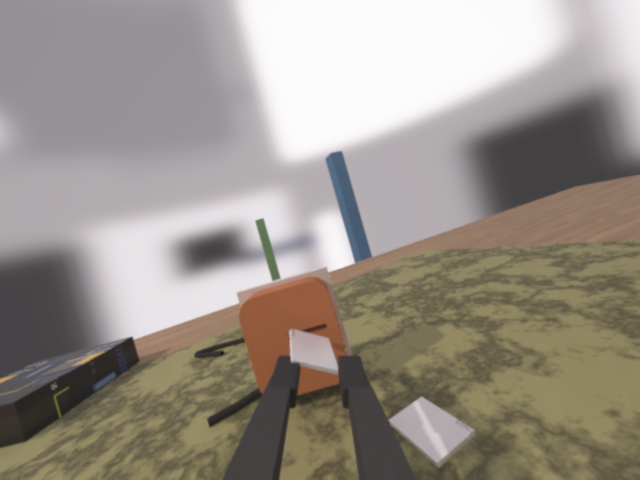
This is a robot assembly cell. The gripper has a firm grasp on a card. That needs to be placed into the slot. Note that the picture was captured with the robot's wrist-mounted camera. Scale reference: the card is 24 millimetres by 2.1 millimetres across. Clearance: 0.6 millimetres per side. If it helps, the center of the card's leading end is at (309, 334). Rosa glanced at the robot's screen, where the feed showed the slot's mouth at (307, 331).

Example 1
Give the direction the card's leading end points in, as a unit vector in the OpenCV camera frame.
[-0.13, -0.09, 0.99]
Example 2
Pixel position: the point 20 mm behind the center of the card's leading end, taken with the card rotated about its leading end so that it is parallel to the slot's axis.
(307, 350)
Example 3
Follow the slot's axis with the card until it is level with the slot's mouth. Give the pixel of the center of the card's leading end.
(309, 329)
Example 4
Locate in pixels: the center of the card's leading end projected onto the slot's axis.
(306, 336)
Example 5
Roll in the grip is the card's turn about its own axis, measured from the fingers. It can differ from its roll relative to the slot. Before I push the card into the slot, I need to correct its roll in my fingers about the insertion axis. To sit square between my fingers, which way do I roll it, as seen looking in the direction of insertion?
Counterclockwise
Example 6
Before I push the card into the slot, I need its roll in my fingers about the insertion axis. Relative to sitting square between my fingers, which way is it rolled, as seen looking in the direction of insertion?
Clockwise
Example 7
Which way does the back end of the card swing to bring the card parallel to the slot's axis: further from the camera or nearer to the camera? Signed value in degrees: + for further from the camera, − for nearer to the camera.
-4
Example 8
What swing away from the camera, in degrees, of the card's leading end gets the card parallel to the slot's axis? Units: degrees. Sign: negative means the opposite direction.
4
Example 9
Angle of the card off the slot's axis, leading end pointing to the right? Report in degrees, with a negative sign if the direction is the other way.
-8
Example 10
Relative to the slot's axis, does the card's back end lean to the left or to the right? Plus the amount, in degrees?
8 deg right
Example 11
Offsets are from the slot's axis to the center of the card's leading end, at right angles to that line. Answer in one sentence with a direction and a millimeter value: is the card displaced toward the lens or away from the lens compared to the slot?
It is displaced 1 mm toward the lens.
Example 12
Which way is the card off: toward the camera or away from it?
Toward the camera, 1 mm.
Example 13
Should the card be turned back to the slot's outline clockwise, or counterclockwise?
counterclockwise
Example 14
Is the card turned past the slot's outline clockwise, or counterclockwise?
clockwise
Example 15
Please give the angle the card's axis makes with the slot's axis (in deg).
9
